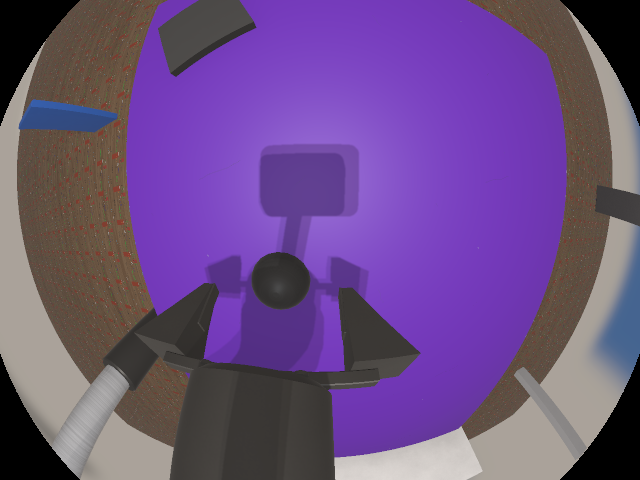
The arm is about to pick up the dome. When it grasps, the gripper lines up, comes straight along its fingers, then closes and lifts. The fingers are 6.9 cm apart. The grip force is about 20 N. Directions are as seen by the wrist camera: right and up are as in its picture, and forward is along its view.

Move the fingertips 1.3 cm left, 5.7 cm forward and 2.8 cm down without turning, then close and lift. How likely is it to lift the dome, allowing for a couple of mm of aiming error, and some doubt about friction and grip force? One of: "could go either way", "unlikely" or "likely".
unlikely

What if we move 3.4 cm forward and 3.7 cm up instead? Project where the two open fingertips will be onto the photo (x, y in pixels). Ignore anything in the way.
(238, 226) and (334, 226)

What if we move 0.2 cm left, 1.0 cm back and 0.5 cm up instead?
(205, 282) and (336, 287)

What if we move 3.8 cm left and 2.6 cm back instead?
(141, 290) and (255, 305)

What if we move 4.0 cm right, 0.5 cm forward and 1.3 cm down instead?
(286, 311) and (402, 308)
